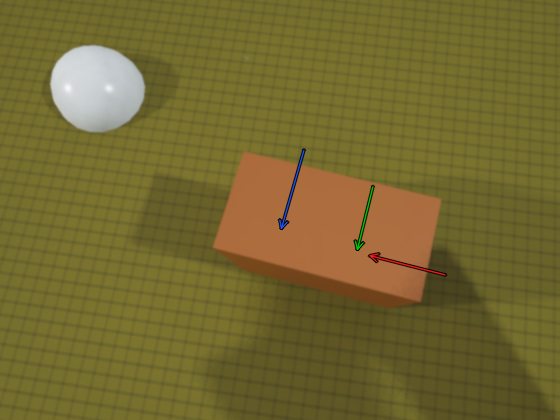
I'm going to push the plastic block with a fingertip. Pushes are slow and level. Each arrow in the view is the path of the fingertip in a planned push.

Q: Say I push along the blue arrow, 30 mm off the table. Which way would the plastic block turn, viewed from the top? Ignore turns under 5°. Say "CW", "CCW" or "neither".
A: CCW

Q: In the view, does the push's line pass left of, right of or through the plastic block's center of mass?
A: Left of it

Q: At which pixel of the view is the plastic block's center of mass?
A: (326, 240)

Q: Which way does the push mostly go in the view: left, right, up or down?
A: down

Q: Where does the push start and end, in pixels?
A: From (303, 149) to (281, 228)
